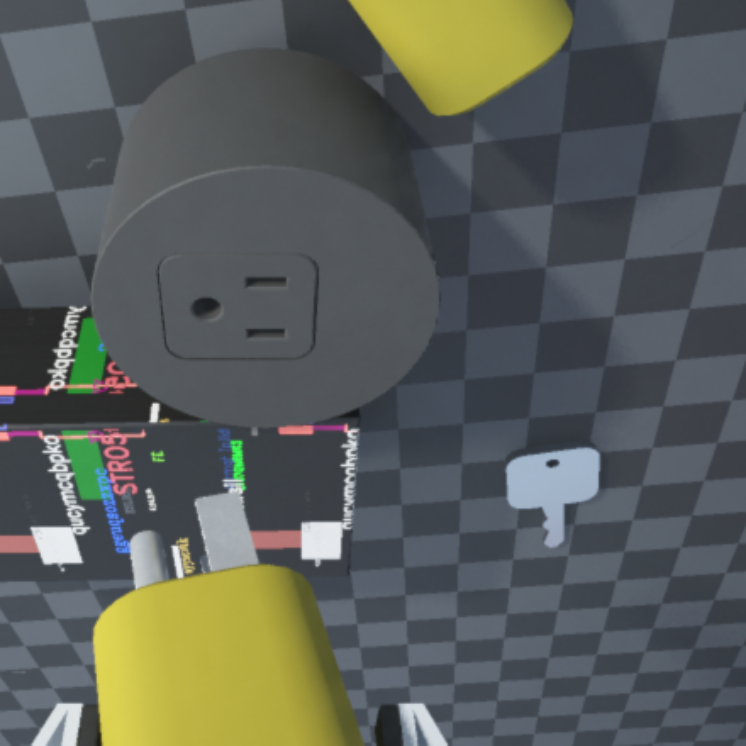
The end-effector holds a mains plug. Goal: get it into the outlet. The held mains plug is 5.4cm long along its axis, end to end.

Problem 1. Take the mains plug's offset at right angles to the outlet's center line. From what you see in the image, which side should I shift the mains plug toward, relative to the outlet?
The right

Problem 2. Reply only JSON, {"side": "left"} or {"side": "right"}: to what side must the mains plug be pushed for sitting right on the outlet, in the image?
{"side": "right"}

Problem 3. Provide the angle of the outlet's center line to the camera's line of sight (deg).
42

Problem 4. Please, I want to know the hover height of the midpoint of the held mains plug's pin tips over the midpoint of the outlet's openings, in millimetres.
46

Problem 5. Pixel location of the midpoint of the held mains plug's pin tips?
[184, 532]

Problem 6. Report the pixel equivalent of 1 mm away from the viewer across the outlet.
4.1

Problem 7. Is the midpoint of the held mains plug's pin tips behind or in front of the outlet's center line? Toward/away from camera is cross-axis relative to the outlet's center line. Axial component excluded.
Behind

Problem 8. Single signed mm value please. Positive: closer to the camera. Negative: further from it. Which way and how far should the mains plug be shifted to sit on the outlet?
4

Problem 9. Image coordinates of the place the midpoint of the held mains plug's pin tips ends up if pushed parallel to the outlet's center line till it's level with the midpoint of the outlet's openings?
[200, 323]

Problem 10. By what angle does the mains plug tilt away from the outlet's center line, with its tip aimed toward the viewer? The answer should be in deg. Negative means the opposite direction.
-8

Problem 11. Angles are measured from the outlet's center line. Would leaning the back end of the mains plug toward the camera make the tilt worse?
Yes

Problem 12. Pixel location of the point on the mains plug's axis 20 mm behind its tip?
[208, 646]

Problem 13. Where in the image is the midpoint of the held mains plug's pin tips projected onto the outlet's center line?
[232, 518]

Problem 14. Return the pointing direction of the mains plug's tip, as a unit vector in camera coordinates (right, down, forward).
[-0.22, -0.58, 0.79]

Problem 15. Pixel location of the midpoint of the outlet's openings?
[239, 309]

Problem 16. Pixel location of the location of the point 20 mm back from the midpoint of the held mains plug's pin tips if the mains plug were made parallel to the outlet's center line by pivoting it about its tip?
[175, 660]

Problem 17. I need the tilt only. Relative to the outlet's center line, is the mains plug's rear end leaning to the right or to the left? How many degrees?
12 degrees right

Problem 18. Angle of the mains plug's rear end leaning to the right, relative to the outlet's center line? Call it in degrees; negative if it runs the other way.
12

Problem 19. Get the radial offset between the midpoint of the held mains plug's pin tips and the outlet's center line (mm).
8
